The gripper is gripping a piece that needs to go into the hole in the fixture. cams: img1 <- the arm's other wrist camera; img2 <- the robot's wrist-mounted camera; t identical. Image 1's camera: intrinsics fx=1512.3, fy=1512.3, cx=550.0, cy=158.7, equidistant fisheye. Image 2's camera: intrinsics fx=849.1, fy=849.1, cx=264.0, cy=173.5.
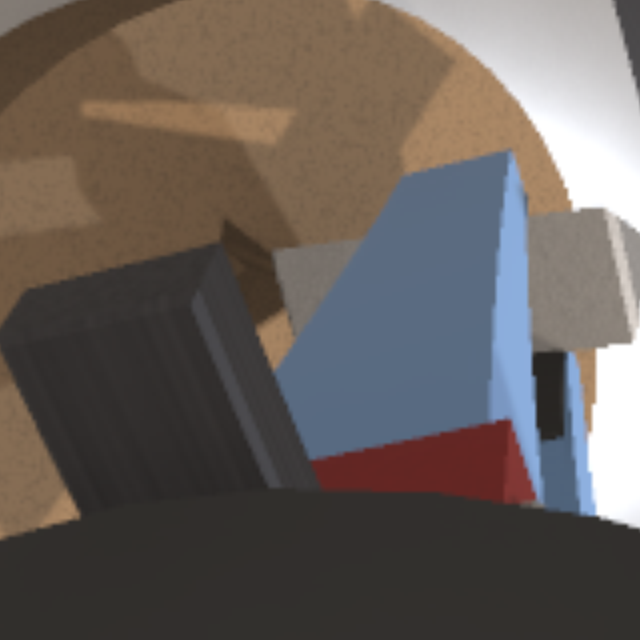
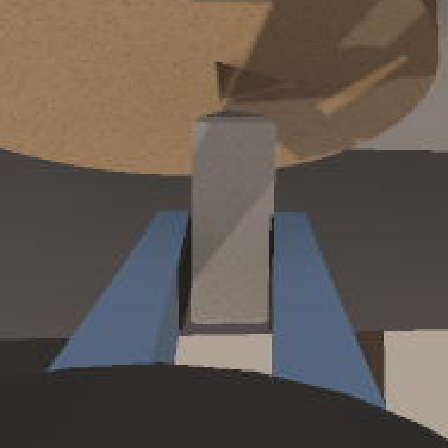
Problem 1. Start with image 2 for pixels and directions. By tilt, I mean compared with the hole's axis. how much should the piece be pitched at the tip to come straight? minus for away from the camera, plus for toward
-32°

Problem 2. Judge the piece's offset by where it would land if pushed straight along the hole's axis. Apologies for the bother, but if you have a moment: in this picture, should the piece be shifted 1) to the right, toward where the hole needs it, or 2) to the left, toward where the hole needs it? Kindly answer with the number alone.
1

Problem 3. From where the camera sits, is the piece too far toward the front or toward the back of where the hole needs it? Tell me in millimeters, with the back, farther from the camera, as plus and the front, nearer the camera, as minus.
+2.5 mm
